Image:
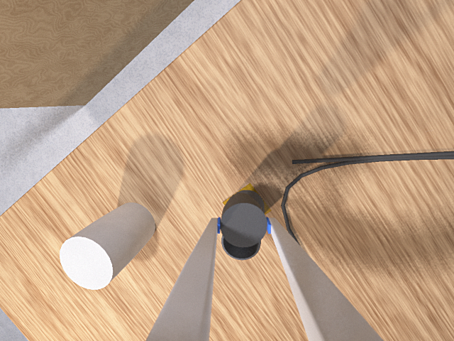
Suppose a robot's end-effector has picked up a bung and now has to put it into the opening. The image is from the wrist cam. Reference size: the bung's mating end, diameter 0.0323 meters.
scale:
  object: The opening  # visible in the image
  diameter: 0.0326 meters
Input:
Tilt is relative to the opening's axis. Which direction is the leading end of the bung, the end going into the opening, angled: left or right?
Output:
left

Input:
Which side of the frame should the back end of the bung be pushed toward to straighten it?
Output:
Left

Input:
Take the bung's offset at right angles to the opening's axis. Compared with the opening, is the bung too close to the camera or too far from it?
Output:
Too close

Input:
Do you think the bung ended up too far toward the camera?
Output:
Yes

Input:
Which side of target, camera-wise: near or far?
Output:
Near.
